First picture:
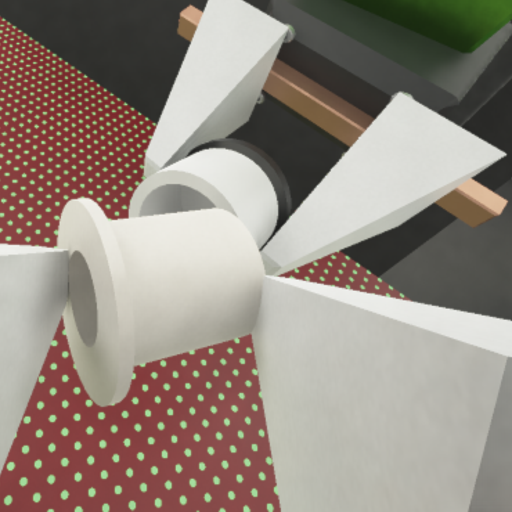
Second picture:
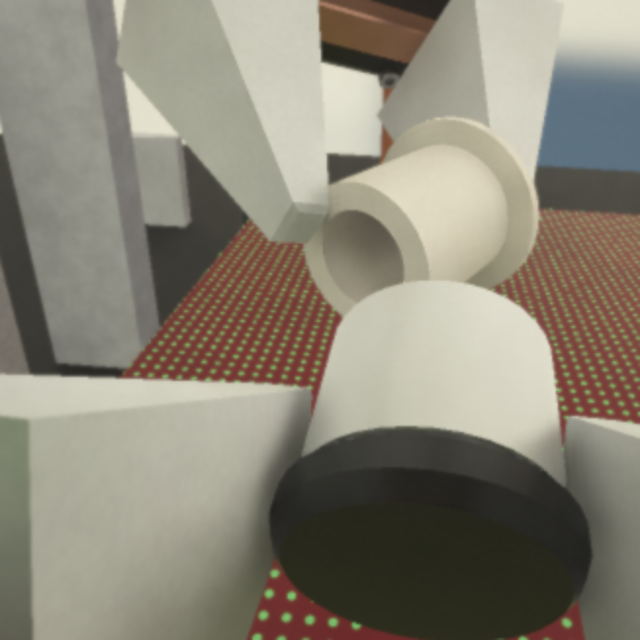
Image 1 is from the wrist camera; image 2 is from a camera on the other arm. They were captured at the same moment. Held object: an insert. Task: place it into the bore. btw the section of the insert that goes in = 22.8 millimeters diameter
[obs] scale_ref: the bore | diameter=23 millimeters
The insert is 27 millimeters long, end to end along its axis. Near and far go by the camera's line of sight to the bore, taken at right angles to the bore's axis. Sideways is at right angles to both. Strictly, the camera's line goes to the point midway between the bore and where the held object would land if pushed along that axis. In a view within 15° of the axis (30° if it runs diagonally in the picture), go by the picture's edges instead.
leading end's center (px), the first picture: (222, 271)
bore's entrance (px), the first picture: (181, 233)
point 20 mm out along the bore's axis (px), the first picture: (127, 273)
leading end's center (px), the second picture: (361, 260)
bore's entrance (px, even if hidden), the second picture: (439, 364)
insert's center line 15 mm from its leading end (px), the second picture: (419, 227)
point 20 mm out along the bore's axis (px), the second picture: (447, 272)
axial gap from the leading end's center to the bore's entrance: 11 mm
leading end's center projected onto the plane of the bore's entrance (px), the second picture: (347, 311)
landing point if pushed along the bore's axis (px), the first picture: (245, 246)
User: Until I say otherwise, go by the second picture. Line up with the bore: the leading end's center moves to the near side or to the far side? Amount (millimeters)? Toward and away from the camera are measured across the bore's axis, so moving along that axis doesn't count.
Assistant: 7 mm to the far side
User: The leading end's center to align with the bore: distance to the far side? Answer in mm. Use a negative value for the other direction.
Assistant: +7
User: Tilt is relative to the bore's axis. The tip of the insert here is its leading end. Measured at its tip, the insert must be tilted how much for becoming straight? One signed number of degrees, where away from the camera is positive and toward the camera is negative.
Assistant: +7°
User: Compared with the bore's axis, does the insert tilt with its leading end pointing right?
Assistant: no
